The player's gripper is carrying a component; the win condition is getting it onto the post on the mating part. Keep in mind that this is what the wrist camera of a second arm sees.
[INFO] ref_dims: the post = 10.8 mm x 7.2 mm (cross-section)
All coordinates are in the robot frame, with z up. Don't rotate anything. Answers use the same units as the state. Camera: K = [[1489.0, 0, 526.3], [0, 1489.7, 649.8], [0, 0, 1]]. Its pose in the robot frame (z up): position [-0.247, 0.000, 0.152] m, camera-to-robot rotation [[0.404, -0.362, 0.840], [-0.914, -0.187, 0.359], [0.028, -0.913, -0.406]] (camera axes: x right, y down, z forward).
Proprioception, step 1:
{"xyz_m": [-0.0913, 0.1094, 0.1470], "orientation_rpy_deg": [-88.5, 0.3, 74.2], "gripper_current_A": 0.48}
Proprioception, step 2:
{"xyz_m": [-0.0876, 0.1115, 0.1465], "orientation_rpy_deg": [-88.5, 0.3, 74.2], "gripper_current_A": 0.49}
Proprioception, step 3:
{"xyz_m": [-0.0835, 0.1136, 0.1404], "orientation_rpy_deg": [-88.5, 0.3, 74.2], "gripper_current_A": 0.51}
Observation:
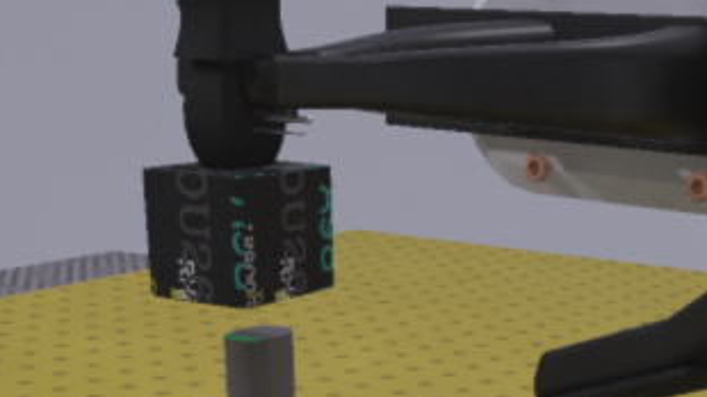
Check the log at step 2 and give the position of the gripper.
[-0.0876, 0.1115, 0.1465]

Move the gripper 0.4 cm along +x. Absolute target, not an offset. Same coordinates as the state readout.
[-0.0795, 0.1136, 0.1404]
